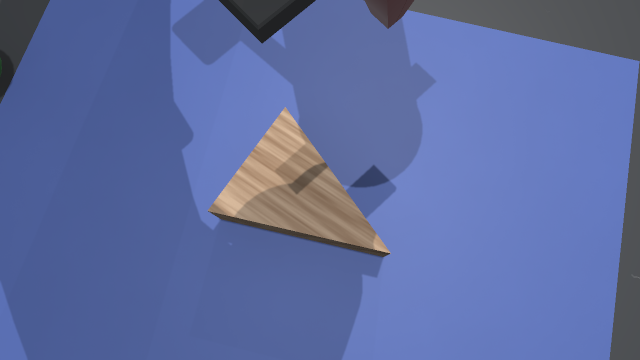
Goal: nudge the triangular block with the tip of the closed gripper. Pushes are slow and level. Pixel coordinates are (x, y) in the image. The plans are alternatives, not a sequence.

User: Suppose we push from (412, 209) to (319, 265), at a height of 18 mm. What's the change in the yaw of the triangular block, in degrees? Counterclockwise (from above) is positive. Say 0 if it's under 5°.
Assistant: -38

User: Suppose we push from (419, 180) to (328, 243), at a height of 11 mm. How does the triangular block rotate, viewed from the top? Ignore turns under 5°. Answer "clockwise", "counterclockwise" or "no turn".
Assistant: clockwise

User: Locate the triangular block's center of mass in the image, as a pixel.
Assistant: (295, 193)

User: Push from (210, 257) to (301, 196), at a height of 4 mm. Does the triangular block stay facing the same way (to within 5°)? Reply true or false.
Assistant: false

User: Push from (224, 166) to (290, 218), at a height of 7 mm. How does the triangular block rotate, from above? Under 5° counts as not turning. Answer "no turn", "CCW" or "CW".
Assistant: CCW

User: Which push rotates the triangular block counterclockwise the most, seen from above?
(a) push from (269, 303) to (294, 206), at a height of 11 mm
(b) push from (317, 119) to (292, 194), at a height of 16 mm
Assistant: (b)

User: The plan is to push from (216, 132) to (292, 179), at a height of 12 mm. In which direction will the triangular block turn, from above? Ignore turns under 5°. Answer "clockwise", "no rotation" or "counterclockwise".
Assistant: clockwise

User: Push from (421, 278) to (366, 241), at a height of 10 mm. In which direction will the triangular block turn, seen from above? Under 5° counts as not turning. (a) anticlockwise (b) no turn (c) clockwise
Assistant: b

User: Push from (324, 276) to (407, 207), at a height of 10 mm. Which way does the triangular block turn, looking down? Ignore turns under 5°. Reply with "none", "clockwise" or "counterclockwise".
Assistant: counterclockwise
